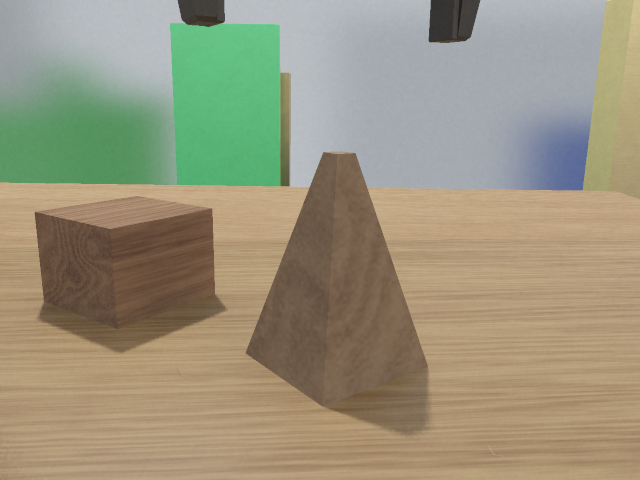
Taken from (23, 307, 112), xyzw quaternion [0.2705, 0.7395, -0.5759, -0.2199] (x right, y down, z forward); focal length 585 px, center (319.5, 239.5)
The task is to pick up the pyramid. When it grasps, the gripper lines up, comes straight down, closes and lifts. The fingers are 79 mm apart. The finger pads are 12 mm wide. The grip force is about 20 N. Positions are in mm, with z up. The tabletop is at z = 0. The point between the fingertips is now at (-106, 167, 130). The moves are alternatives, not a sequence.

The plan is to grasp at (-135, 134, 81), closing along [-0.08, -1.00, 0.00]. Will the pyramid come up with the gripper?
Yes

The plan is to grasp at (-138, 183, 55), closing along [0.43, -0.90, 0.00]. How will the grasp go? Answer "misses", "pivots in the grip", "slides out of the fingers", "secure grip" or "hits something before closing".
hits something before closing

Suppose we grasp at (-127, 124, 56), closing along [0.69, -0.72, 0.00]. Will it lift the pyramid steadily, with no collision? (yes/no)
yes

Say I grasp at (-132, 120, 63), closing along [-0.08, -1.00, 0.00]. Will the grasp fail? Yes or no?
No

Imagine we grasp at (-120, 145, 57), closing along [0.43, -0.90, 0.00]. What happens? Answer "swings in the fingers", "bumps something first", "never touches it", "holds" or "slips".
slips

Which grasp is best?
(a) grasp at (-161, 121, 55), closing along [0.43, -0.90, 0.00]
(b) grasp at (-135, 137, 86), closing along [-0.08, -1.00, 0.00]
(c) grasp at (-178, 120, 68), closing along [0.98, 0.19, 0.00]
(b)
